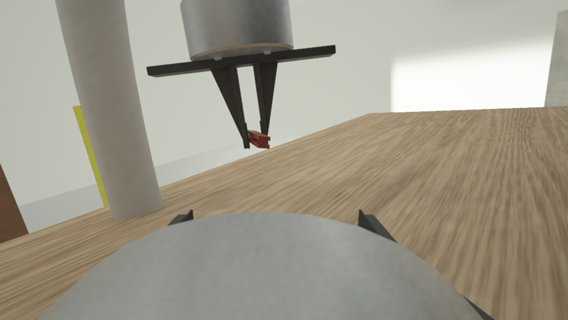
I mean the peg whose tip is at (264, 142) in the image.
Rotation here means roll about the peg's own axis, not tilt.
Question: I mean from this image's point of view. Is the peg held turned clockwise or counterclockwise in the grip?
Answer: Clockwise

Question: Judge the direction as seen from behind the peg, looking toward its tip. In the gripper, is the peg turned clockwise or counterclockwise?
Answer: Counterclockwise
